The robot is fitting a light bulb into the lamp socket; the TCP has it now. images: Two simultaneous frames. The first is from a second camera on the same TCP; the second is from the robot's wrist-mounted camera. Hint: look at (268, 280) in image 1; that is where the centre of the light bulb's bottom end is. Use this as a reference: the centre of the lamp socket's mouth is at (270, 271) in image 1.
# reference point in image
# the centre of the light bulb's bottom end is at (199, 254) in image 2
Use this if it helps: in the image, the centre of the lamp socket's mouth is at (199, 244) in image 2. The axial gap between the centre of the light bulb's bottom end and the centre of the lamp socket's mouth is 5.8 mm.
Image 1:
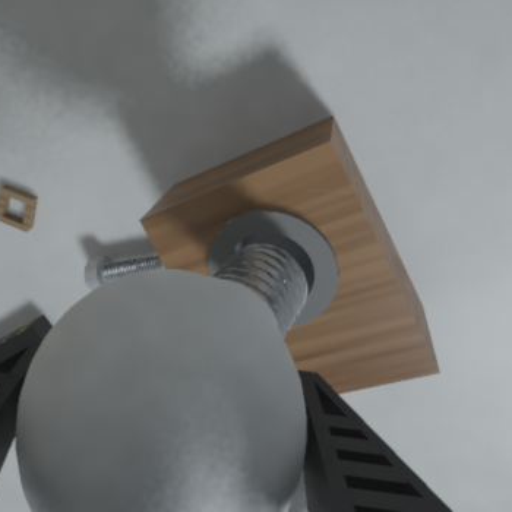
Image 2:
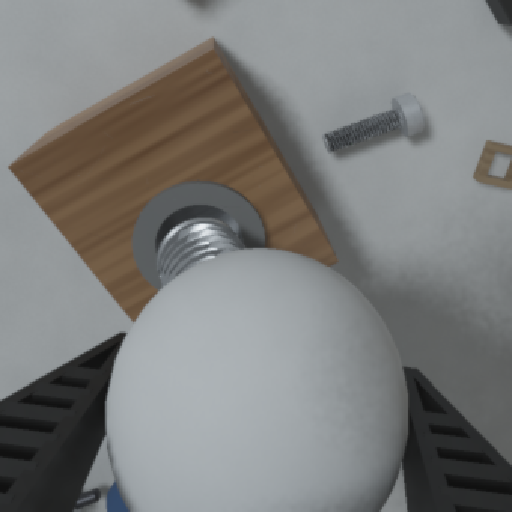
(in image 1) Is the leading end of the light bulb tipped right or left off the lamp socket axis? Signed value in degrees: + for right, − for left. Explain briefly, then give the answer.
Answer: Leading end at (268, 280)
50 mm back along its center line: (186, 383)
If it were straight, that would be at (234, 399)
The difference has a component of 51.1 px left
At about 4.68 px/mm, that's 51.1 / 4.68 = 10.9 mm
Its rear end leans asin(10.9 / 50) = 13° that way, so its leading end points right
Answer: +13
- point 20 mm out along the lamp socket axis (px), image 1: (260, 306)
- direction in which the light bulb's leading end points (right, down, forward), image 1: [0.49, -0.25, 0.83]
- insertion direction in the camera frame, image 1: [0.29, -0.28, 0.91]
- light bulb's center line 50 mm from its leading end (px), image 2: (245, 364)
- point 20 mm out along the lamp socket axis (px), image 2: (197, 279)
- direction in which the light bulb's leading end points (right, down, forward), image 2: [-0.35, -0.29, 0.89]
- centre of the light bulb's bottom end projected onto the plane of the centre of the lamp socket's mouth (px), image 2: (199, 245)
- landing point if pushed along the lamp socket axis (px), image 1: (270, 271)
